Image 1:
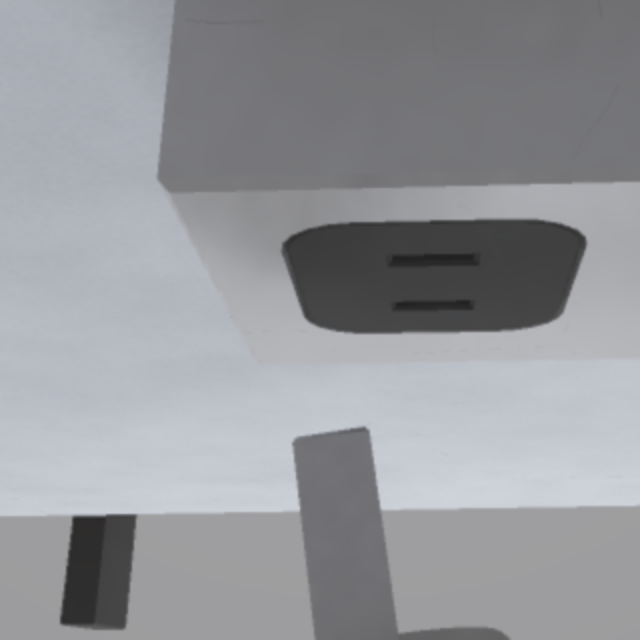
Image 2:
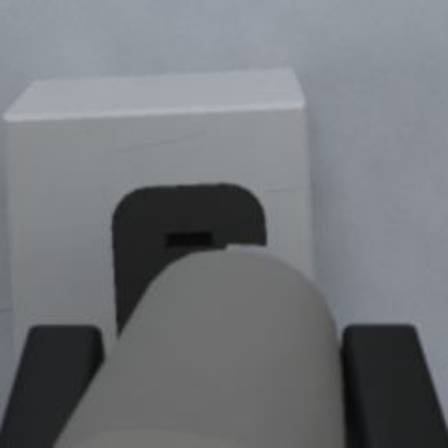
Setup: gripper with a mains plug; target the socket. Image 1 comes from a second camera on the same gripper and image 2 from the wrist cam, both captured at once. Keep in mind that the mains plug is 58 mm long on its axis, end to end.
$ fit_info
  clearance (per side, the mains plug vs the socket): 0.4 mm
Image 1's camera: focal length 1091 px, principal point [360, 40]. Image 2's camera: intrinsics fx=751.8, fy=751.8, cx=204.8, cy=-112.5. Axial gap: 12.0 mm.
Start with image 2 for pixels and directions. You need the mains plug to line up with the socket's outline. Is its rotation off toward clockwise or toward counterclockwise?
It's off toward clockwise.

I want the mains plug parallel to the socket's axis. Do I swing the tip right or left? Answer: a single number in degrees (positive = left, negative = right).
8

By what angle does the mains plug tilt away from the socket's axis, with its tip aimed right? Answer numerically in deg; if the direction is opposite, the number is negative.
8

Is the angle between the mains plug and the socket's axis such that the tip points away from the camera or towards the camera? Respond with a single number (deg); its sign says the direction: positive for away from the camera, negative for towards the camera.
8

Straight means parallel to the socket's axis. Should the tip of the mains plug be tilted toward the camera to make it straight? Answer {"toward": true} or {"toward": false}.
{"toward": true}

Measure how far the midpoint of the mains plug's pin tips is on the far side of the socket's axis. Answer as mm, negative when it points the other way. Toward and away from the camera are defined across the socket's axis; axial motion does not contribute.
-4.1

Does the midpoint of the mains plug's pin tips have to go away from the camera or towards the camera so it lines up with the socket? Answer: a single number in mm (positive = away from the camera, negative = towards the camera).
4.1

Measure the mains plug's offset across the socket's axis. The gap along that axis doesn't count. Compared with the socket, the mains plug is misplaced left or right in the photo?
Right
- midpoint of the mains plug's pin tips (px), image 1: [333, 435]
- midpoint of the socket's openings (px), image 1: [433, 284]
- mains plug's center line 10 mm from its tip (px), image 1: [349, 561]
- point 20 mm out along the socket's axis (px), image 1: [442, 529]
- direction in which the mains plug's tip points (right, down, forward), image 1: [-0.15, -0.91, 0.38]
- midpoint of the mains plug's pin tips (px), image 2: [250, 296]
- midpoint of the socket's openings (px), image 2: [191, 280]
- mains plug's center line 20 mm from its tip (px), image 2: [233, 363]
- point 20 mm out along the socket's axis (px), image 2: [186, 359]
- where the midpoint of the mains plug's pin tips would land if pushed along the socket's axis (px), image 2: [246, 255]
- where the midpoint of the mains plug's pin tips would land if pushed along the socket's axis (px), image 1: [334, 299]

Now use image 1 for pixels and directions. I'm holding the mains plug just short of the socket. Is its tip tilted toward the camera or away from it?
Toward the camera.

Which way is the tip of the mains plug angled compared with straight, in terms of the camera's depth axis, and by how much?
Toward the camera, 8°
